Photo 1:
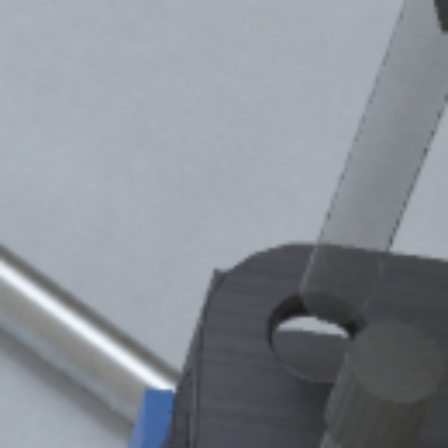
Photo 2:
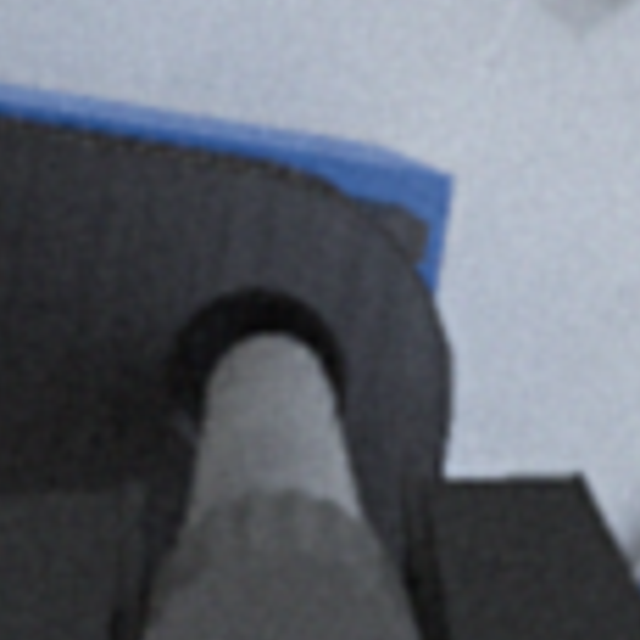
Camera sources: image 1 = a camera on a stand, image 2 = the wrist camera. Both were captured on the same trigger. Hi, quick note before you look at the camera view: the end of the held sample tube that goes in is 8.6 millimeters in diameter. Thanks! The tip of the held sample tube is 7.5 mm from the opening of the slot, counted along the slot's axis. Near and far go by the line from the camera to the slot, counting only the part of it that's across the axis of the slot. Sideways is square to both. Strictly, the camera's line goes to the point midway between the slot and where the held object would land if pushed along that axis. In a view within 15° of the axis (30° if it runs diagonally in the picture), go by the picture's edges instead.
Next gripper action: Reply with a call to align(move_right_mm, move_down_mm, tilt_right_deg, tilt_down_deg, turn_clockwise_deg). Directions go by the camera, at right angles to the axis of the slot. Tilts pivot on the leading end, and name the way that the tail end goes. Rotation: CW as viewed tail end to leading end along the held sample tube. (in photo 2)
align(-0.9, -0.3, 0, 0, 0)
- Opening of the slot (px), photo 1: (319, 336)
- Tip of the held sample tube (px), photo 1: (332, 299)
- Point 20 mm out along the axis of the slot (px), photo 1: (352, 249)
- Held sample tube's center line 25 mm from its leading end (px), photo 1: (375, 185)
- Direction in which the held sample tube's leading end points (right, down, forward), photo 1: [-0.03, 0.56, 0.83]
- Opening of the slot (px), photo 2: (256, 379)
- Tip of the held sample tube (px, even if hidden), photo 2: (269, 396)
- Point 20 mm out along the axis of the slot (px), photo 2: (256, 417)
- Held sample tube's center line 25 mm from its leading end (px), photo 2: (271, 449)
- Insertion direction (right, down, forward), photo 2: [0.01, 0.06, 1.00]
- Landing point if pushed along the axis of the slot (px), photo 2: (268, 383)
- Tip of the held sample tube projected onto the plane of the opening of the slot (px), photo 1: (320, 331)
